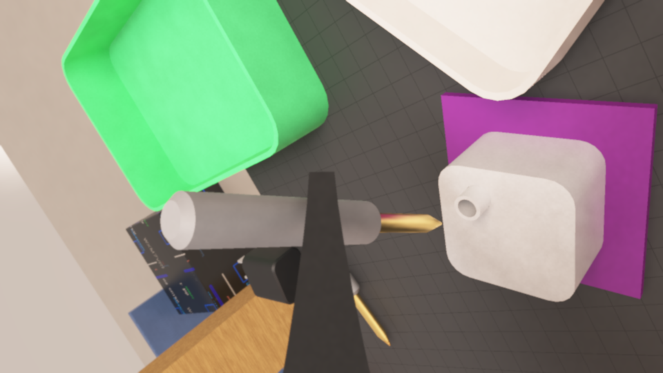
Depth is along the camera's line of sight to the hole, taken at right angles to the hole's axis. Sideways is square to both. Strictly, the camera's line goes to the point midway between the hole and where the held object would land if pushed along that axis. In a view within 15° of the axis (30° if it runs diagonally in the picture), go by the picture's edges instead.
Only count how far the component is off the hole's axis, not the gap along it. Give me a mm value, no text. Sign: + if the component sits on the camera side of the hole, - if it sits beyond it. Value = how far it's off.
-1.4

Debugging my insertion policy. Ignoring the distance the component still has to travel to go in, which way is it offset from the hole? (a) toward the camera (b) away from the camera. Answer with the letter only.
b

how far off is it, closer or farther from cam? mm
farther, 1.4 mm

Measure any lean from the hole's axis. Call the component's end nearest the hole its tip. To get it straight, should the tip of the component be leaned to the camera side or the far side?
Lean it 21° to the camera side.

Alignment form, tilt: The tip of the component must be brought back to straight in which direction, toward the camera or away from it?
The tip must be brought back 21° toward the camera.

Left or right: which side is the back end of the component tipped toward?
Left

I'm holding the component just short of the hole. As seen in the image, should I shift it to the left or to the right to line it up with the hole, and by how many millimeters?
To the right, 2.5 mm
